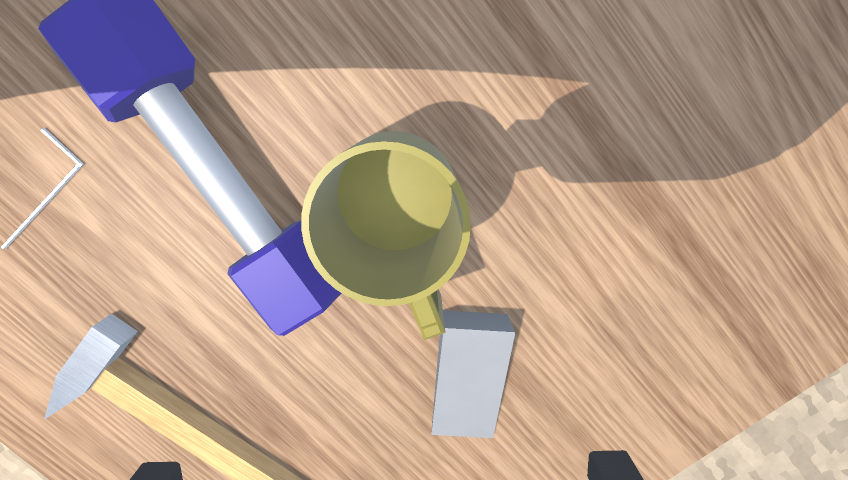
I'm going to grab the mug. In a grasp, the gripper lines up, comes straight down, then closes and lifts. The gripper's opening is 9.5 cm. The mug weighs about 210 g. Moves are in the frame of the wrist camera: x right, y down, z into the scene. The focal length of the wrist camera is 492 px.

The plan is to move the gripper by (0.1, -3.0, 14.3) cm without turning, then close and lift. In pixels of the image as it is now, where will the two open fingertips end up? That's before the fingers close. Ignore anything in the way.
(319, 287) and (499, 282)

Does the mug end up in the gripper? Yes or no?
Yes
